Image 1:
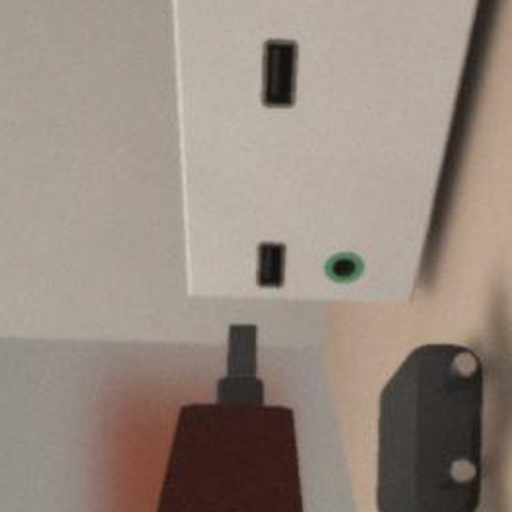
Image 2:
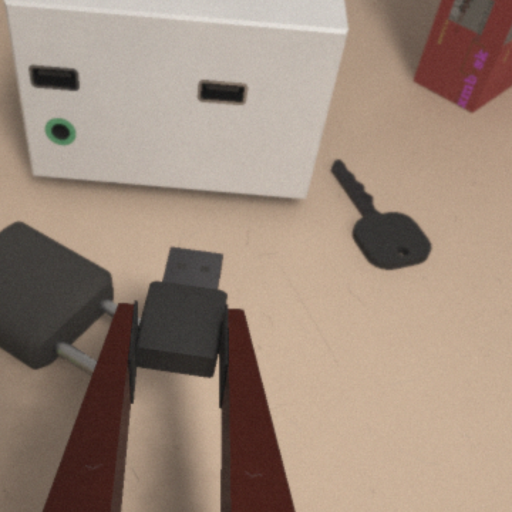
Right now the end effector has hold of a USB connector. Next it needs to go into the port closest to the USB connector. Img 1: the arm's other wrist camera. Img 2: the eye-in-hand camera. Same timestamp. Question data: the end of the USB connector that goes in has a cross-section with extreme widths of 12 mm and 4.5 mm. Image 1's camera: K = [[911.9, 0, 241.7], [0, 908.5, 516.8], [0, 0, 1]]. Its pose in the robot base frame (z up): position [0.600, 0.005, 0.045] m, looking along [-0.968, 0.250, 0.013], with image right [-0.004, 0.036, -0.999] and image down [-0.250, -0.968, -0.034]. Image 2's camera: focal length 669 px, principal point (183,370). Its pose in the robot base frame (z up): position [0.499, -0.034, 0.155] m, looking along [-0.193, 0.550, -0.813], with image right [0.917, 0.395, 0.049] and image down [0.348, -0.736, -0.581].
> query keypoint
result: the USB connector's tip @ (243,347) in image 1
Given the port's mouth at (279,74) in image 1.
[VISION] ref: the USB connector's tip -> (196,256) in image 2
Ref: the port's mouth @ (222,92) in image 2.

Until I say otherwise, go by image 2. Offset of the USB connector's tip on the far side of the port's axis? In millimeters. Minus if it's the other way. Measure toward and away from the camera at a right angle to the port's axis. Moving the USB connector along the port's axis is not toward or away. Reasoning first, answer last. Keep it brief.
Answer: Image 2: tip at (196,256), port at (222,92)
Image 1: tip at (243,347), port at (279,74)
Let g be the gap along the axis, d the offset away from image 2's camera, and s the offset to the right in image 2
s ≈ -3.4 mm
In image 2 it looks 34.3 mm out along the axis: 0.52 g + 0.85 d + 0.01 s = 34.3
In image 1 it looks -4.9 mm across the axis (right is positive): 1.0 d = -4.9
Solving: g = 74.0 mm, d = -4.9 mm
Answer: -4.9

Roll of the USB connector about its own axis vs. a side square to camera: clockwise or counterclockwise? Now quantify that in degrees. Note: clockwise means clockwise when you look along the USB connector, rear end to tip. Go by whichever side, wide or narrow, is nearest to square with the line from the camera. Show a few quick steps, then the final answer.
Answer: Across its tip, its midline runs from (170,252) to (222,260)
Square to the camera, that would run from (170,251) to (222,262)
So it's rolled about 5° counterclockwise
Answer: 5° counterclockwise

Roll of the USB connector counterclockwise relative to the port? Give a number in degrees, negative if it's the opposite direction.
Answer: 1

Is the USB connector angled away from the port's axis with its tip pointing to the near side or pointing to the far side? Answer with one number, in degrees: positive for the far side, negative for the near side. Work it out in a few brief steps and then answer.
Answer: If it were straight, the USB connector would be seen about 45° from end-on
It's seen about 45° from end-on
Its rear end leans 45 - 45 = 0°
Answer: 0

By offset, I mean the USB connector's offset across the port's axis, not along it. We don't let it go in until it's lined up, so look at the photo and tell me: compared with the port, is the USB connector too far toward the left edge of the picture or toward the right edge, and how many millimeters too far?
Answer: Toward the left edge, 3.4 mm

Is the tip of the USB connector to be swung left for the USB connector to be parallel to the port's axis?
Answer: Yes

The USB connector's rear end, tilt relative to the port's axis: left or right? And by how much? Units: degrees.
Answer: 5° left
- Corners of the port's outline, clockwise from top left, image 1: (267,43), (294,44), (290,104), (265,103)
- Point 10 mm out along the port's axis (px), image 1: (278,103)
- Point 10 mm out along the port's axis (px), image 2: (221,112)
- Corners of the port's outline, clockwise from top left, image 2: (201,82), (245,86), (242,102), (200,98)
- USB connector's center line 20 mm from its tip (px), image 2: (182,324)
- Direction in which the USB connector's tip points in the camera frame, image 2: [0.16, -0.80, 0.58]
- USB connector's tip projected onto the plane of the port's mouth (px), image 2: (211,76)
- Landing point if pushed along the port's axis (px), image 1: (255,90)

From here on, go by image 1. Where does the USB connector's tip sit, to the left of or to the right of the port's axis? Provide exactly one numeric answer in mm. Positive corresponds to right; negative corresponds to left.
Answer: -4.8
